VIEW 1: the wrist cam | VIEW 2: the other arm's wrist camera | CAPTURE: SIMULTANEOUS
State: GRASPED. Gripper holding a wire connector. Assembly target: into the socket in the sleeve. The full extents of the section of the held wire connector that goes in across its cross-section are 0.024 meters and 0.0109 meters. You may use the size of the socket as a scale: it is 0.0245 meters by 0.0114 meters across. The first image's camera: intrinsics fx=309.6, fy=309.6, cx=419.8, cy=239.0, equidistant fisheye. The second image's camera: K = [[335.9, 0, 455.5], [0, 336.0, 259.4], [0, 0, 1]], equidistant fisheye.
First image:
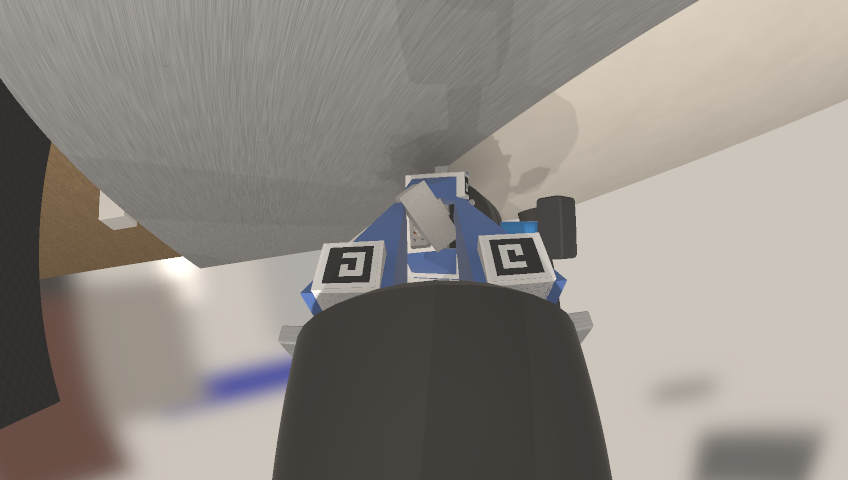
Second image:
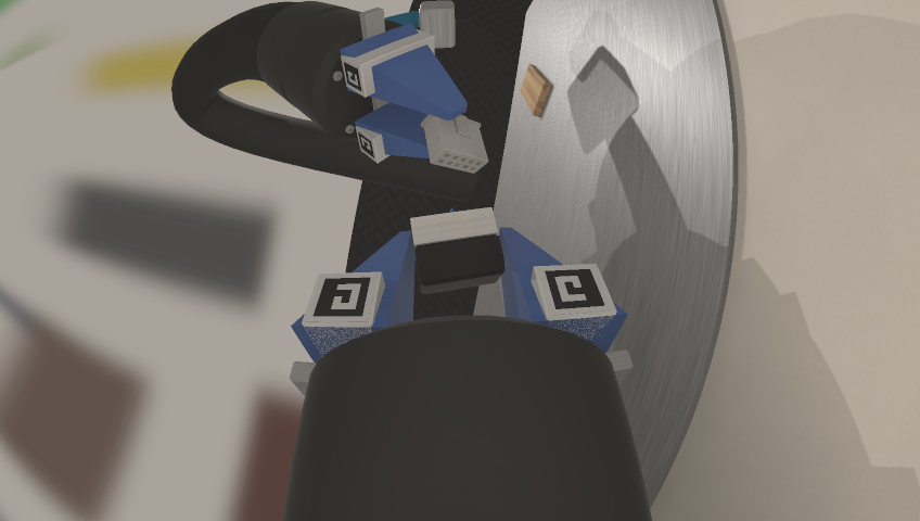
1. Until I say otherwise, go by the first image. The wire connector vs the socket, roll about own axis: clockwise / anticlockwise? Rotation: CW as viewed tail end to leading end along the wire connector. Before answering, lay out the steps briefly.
Across its leading end, its midline runs from [409, 219] to [429, 205]
Matched to the socket, that would run from [407, 213] to [431, 211]
So it's rolled about 32° anticlockwise
Answer: Anticlockwise

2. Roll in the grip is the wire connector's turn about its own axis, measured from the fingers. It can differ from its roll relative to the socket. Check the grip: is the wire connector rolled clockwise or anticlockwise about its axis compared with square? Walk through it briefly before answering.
Across its leading end, its midline runs from [409, 219] to [429, 205]
Square in the fingers, that would run from [407, 213] to [431, 211]
So it's rolled about 32° anticlockwise
Answer: Anticlockwise

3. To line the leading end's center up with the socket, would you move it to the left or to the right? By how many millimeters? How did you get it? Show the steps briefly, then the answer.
Leading end at [419, 212], socket at [419, 226]
Gap along the axis ≈ 28.4 mm
Pushed straight in, it lands at [409, 208]
Its miss has a component of 9.9 px to the left
Scale that way ≈ 1.84 px/mm
Offset = 9.9 / 1.84 = 5.4 mm
Answer: Right, 5.4 mm

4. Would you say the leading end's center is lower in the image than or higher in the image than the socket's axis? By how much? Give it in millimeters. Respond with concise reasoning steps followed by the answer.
Leading end at [419, 212], socket at [419, 226]
Gap along the axis ≈ 28.4 mm
Pushed straight in, it lands at [409, 208]
Its miss has a component of 17.3 px toward the top of the picture
Scale that way ≈ 1.86 px/mm
Offset = 17.3 / 1.86 = 9.3 mm
Answer: Higher, 9.3 mm
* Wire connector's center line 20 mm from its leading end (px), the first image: [429, 216]
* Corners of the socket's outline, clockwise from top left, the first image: [408, 204], [428, 202], [431, 247], [410, 249]
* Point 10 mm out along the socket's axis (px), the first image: [423, 228]
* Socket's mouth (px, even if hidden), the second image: [450, 221]
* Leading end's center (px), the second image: [460, 162]
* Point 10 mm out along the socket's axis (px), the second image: [445, 197]
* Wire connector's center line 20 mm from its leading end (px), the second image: [451, 126]
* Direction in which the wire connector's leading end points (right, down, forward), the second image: [0.18, 0.94, -0.28]
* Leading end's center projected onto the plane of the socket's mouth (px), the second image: [474, 223]

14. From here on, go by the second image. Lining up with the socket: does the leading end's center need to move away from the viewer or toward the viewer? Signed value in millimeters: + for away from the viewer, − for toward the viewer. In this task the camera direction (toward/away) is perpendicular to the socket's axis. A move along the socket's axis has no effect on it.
-6.4

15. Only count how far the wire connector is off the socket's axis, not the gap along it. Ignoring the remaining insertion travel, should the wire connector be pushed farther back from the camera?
No.
